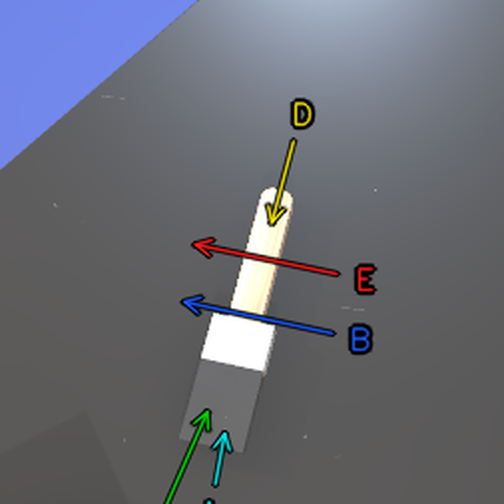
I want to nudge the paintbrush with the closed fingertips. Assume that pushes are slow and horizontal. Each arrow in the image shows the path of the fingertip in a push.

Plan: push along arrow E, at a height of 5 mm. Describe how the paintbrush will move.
It slides, and turns counterclockwise by about 35° (seen from above).
